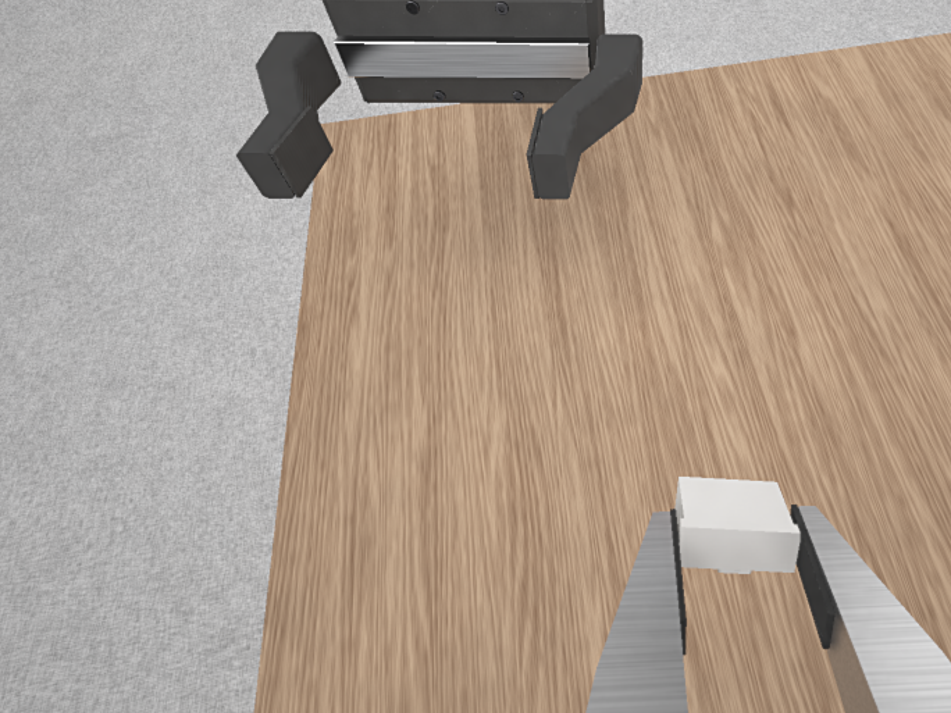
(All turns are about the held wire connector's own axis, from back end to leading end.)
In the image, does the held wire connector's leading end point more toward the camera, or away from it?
away
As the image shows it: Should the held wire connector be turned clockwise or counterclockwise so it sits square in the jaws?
counterclockwise
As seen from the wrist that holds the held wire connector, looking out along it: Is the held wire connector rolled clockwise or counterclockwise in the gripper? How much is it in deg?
clockwise, 6°
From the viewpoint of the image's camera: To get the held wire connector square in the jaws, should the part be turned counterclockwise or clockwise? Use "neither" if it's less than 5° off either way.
counterclockwise
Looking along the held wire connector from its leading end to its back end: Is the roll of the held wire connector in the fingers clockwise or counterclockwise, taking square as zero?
counterclockwise
